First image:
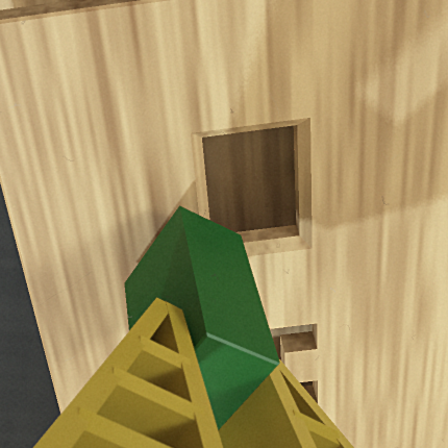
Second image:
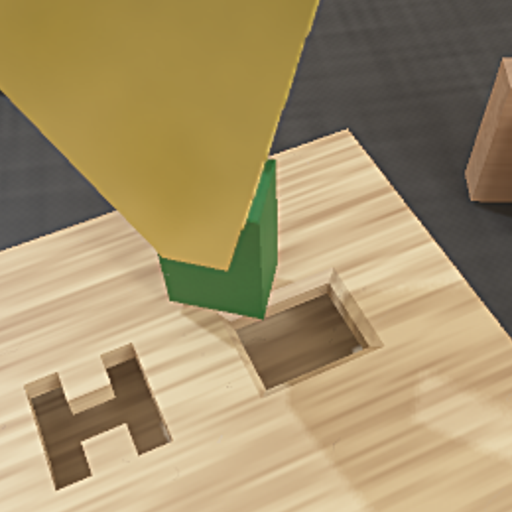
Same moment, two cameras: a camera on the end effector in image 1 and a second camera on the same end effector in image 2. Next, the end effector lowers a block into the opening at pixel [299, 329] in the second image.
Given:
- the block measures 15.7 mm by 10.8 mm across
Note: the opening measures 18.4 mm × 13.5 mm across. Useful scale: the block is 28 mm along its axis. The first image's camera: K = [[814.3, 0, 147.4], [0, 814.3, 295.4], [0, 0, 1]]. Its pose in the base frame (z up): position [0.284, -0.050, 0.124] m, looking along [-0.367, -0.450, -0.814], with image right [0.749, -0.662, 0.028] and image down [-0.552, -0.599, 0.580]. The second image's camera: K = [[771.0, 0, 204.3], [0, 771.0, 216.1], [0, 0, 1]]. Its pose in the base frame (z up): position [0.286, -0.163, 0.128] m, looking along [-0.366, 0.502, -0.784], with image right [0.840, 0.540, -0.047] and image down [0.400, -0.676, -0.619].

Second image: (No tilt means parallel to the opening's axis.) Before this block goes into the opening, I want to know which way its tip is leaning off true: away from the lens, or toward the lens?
Away from the lens
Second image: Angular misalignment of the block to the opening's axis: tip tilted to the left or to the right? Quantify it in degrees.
Right, 2 degrees
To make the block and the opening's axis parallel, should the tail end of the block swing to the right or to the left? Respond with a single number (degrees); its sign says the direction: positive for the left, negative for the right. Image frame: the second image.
-2
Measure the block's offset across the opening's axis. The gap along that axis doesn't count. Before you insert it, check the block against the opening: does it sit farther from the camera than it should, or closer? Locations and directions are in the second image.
Farther
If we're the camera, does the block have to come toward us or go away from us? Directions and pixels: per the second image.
toward us
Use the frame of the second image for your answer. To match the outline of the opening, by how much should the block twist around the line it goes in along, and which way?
Anticlockwise, 38°.
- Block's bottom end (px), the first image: x=181, y=258
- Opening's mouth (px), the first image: x=254, y=193
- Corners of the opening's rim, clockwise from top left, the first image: x=202, y=142, x=299, y=129, x=301, y=241, x=213, y=252
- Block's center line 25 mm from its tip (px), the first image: x=204, y=374
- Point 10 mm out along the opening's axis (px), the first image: x=264, y=228
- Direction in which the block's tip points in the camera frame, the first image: [-0.08, -0.62, 0.78]
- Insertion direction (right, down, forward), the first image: [-0.03, -0.58, 0.81]
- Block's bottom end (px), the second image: x=224, y=282
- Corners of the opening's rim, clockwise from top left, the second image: x=230, y=316, x=329, y=277, x=371, y=341, x=266, y=386
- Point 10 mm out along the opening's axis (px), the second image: x=302, y=295
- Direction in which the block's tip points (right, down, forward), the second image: [0.08, 0.56, 0.82]
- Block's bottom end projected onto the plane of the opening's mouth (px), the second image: x=224, y=290
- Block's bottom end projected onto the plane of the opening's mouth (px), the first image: x=180, y=249
